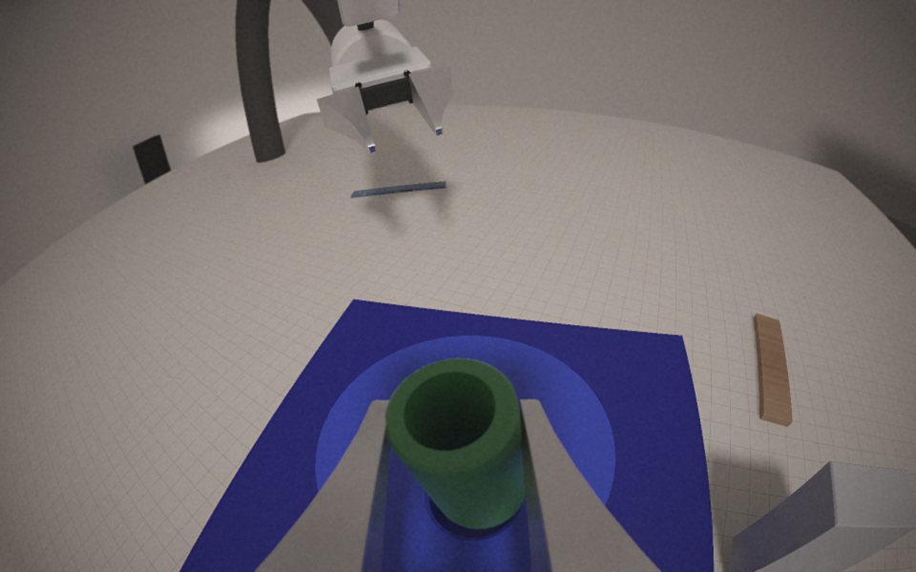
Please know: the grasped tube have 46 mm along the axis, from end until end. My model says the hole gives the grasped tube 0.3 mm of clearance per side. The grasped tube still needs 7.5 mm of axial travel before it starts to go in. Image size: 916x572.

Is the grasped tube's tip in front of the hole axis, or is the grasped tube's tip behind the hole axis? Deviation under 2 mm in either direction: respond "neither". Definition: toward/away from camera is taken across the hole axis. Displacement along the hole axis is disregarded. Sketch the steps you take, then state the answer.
Tip at (480, 485), hole at (473, 495)
Gap along the axis ≈ 7.5 mm
Pushed straight in, it lands at (480, 494)
Its miss has a component of 0.4 px away from the viewer
Scale that way ≈ 2.82 px/mm
Offset = 0.4 / 2.82 = 0.1 mm
Answer: neither
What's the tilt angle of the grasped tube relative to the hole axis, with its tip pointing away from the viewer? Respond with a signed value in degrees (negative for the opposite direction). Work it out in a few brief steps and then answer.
If it were straight, the grasped tube would be seen about 23° from end-on
It's seen about 21° from end-on
Its top leans 23 - 21 = 2° toward the viewer, so its tip points away from the viewer
Answer: 2
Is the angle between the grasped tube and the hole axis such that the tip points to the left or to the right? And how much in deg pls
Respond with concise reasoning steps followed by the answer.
Tip at (480, 485)
30 mm back along its center line: (462, 443)
If it were straight, that would be at (477, 435)
The difference has a component of 14.9 px to the left
At about 4.29 px/mm, that's 14.9 / 4.29 = 3.5 mm
Its top leans asin(3.5 / 30) = 7° that way, so its tip points to the right
Answer: Right, 7°
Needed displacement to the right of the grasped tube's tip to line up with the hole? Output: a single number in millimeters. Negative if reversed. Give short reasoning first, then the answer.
Tip at (480, 485), hole at (473, 495)
Gap along the axis ≈ 7.5 mm
Pushed straight in, it lands at (480, 494)
Its miss has a component of 7.3 px to the right
Scale that way ≈ 3.2 px/mm
Offset = 7.3 / 3.2 = 2.3 mm
Answer: -2.3
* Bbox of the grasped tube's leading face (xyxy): [434, 445, 526, 528]
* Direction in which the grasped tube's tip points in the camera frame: [0.18, 0.76, 0.63]
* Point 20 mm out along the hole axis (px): (470, 468)
